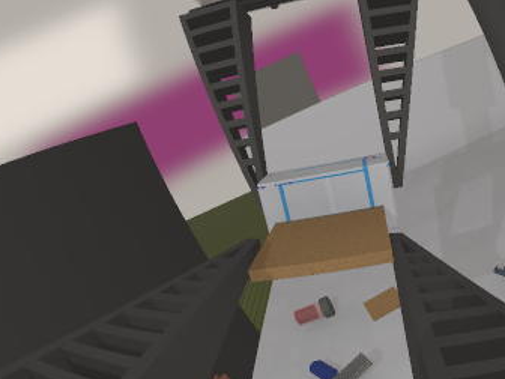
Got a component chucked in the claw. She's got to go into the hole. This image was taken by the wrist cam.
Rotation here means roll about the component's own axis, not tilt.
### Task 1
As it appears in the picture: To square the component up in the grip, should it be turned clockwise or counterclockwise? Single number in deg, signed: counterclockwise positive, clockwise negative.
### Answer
-7
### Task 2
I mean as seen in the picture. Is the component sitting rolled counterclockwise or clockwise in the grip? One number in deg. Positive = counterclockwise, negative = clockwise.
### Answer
+7
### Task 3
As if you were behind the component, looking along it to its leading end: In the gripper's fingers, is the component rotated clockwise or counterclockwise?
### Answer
counterclockwise
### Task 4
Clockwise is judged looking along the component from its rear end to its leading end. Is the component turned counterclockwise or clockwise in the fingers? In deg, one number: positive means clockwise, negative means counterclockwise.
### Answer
-7
